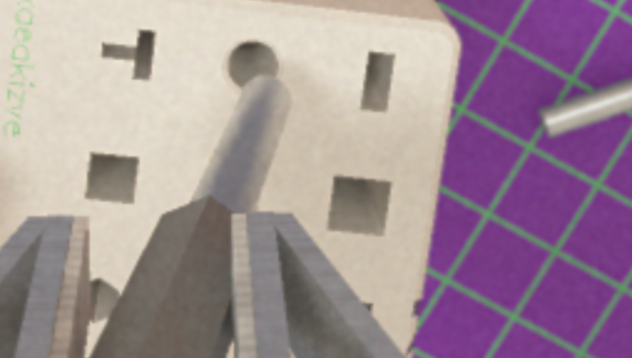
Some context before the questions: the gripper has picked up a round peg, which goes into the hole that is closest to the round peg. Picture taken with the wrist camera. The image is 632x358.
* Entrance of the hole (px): (253, 67)
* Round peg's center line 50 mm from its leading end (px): (190, 286)
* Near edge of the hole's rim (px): (249, 43)
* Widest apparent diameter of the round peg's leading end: 52 px
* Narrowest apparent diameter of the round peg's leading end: 48 px
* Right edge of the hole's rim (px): (278, 63)
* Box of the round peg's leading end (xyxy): [241, 75, 291, 125]
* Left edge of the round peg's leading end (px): (241, 102)
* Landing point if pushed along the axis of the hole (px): (260, 68)
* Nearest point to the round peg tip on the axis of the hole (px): (257, 99)
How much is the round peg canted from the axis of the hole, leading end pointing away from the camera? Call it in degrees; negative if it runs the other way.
3
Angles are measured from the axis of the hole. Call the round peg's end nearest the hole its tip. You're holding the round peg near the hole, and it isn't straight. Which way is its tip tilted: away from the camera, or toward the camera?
away
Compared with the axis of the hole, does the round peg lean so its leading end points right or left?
Right
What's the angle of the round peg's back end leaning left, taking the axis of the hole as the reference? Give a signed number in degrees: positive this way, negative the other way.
12
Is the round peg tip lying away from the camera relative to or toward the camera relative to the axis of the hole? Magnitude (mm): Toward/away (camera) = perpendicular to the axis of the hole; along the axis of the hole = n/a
Away, 0.3 mm
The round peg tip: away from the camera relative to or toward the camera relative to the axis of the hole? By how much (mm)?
Away, 0.3 mm
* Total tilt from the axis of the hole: 12°
